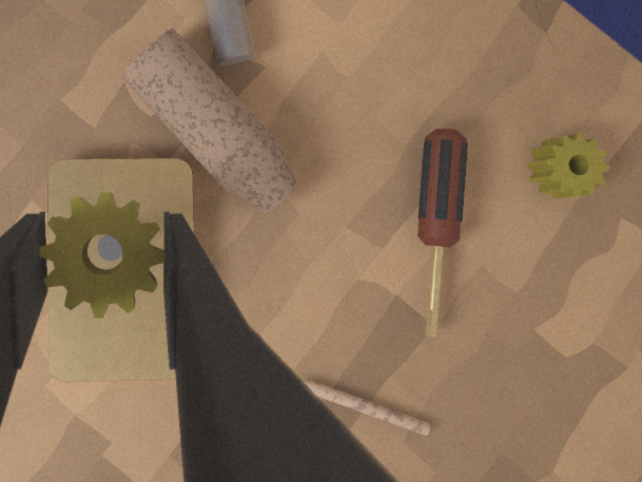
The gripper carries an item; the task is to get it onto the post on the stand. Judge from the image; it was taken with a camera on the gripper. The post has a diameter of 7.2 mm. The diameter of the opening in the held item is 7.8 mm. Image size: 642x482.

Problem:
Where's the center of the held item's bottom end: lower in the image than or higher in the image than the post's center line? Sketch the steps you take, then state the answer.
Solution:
Leading end at (106, 250), post at (110, 247)
Gap along the axis ≈ 42.6 mm
Pushed straight on, it lands at (109, 245)
Its miss has a component of 2.4 px toward the top of the picture
Scale that way ≈ 3.66 px/mm
Offset = 2.4 / 3.66 = 0.7 mm
=> higher
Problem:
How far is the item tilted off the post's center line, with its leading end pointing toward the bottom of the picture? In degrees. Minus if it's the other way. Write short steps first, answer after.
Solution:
Leading end at (106, 250)
10 mm back along its center line: (103, 253)
If it were straight, that would be at (105, 252)
The difference has a component of 1.2 px toward the bottom of the picture
At about 5.11 px/mm, that's 1.2 / 5.11 = 0.2 mm
Its rear end leans asin(0.2 / 10) = 1° that way, so its leading end points toward the top of the picture
=> -1
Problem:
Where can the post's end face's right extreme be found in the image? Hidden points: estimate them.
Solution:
(123, 247)
